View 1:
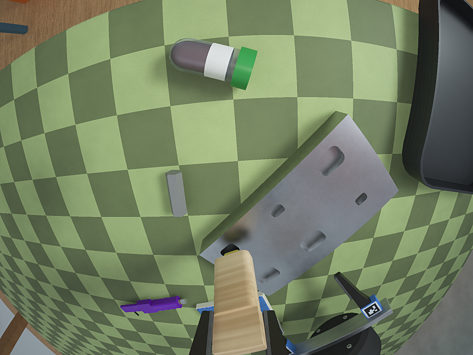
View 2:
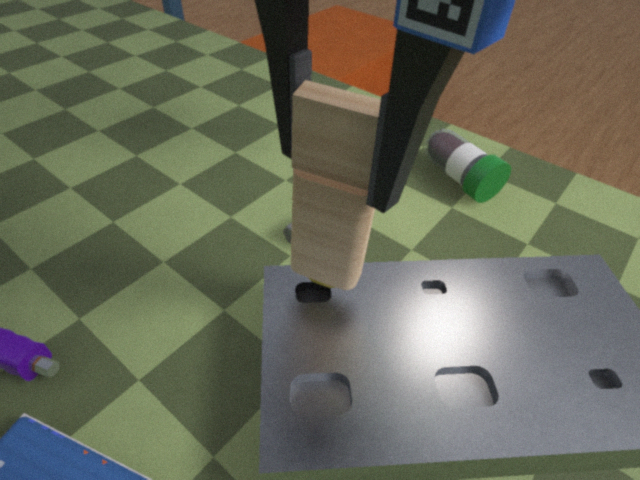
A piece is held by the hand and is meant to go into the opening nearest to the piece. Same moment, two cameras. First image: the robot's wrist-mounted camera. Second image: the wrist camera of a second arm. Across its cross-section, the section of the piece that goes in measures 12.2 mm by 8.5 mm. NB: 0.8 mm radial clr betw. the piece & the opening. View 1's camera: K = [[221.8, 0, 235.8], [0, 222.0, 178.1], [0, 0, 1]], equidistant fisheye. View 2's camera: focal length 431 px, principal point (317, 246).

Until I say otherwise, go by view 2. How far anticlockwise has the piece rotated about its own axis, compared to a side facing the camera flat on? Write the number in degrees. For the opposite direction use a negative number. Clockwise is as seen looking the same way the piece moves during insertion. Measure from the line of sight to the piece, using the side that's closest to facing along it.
-16
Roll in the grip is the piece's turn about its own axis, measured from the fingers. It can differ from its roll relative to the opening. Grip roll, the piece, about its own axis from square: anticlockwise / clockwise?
Anticlockwise
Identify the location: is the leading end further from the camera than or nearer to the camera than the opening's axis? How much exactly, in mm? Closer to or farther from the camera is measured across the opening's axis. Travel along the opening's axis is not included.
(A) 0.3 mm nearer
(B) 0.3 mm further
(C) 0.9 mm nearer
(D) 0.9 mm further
D
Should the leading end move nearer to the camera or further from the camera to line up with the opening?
Nearer
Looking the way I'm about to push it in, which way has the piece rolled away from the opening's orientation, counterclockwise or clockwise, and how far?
Clockwise, 26°.
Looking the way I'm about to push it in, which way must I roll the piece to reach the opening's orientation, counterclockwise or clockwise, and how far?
Counterclockwise, 26°.
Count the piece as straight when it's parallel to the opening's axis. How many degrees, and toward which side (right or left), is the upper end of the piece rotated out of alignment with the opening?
2° to the right
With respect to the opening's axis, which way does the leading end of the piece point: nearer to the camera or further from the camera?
Further
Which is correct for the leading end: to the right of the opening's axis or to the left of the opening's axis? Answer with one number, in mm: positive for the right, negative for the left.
4.1
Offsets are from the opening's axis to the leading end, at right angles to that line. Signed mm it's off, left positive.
-4.1 mm
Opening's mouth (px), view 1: (229, 251)
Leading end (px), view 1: (233, 255)
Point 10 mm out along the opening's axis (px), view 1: (229, 260)
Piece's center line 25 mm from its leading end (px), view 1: (235, 282)
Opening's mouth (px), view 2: (313, 291)
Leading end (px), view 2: (325, 276)
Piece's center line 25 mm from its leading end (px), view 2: (330, 229)
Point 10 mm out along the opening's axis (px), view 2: (313, 274)
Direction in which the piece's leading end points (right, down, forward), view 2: [-0.06, 0.66, 0.75]
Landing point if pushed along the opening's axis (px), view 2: (324, 290)
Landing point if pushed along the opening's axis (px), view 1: (233, 247)
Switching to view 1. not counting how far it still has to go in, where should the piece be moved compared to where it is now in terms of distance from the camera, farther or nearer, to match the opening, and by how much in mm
farther, 3.5 mm
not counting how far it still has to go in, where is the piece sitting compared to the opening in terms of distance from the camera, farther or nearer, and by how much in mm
nearer, 3.5 mm
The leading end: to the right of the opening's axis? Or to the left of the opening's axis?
Right
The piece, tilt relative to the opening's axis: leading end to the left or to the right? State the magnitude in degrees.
3 degrees left
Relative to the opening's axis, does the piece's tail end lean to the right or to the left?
Right
